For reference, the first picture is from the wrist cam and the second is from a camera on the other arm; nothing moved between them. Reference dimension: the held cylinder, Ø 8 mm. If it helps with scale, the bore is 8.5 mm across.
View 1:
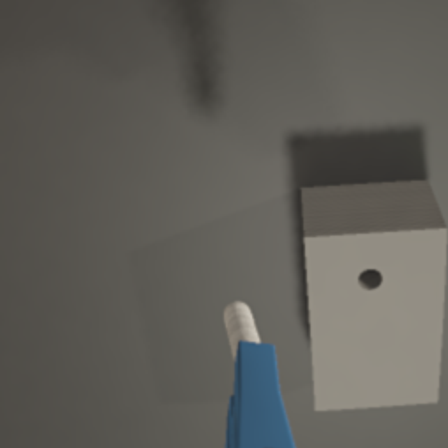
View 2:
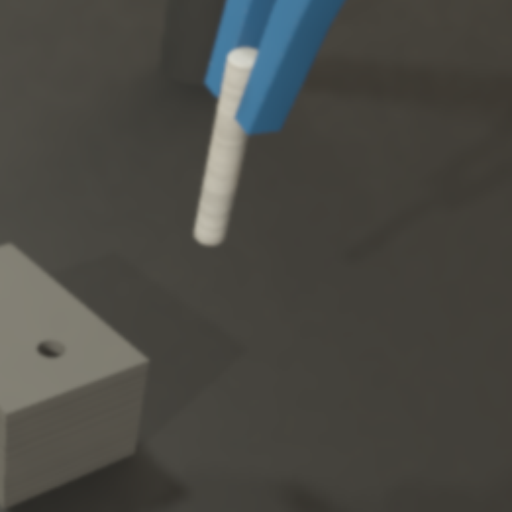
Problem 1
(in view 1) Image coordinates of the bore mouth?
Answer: [370, 279]

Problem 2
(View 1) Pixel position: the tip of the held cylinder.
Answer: [236, 313]

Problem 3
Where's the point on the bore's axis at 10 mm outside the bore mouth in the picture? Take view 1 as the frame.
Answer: [373, 296]

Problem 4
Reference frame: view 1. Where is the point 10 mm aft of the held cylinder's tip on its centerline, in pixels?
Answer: [240, 328]

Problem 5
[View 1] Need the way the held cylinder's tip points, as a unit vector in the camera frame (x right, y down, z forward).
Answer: [-0.12, -0.36, 0.93]

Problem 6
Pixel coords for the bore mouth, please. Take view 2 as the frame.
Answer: [51, 348]

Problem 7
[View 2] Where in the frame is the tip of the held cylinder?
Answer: [209, 235]

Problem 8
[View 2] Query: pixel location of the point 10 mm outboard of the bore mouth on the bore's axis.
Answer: [53, 320]

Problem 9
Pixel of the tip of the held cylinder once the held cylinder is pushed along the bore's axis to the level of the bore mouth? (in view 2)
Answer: [192, 327]

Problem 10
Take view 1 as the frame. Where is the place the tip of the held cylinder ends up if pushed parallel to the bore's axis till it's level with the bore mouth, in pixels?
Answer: [240, 258]

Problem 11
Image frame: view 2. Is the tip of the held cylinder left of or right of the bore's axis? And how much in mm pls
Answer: 39.6 mm right

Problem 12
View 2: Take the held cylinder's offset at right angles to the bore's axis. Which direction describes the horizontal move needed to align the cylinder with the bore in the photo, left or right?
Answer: Left

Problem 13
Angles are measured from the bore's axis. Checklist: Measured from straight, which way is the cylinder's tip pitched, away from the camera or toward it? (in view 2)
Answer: The tip is pitched 15° away from the camera.

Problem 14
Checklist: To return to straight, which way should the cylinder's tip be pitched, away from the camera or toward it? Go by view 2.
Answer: The tip should be pitched 15° toward the camera.

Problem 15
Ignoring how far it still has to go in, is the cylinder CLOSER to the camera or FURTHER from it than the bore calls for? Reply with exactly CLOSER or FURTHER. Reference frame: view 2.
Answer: FURTHER

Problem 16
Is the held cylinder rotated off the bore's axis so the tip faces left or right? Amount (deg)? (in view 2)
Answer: 1° right

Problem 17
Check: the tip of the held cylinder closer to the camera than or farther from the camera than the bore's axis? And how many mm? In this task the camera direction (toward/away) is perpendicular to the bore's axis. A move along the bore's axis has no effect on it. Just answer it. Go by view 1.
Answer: 11.3 mm closer

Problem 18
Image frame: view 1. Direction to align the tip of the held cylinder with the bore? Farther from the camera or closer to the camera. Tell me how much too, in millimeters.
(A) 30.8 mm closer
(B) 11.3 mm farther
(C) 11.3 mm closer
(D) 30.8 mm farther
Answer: B

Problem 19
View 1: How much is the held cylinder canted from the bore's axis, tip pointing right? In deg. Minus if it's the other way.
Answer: -10

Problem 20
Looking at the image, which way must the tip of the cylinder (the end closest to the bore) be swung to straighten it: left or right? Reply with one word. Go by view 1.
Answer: right
